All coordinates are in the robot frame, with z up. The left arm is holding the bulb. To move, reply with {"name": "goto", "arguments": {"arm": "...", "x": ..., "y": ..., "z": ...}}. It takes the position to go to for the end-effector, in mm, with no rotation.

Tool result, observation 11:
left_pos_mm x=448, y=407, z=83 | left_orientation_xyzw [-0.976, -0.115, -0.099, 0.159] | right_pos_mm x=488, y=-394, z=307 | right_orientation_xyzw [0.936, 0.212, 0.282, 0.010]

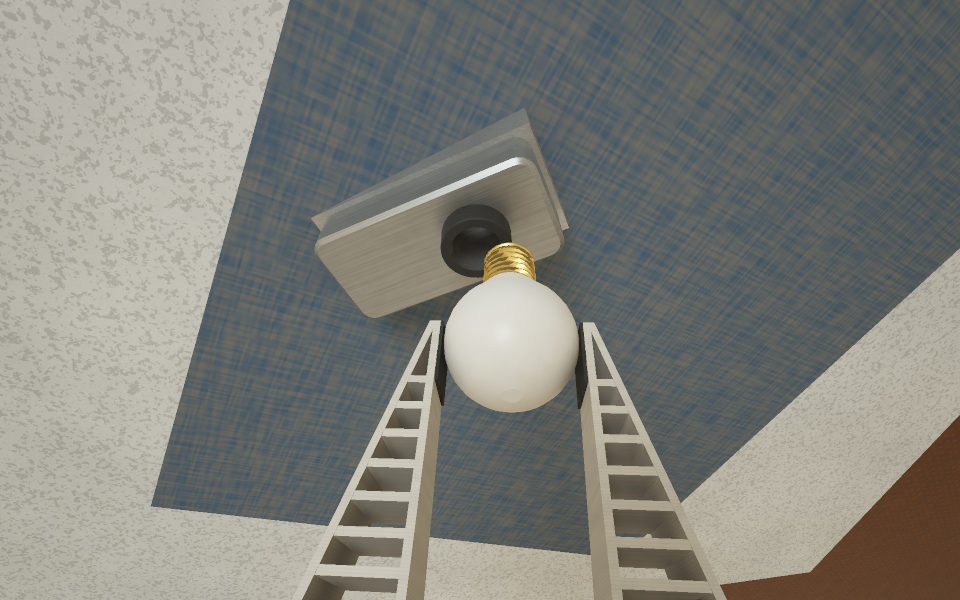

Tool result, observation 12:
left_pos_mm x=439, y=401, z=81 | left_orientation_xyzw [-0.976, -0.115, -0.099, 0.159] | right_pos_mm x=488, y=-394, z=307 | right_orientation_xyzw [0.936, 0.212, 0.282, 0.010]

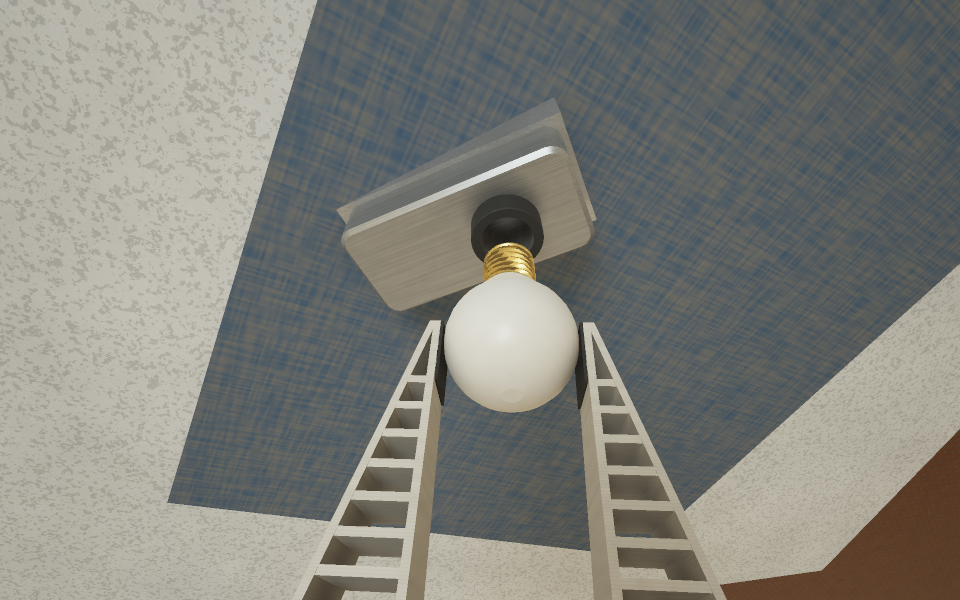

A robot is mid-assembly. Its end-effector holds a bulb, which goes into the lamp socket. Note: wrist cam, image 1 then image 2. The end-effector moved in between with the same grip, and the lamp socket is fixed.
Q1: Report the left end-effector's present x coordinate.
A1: 439
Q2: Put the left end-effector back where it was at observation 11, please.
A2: {"name": "goto", "arguments": {"arm": "left", "x": 448, "y": 407, "z": 83}}
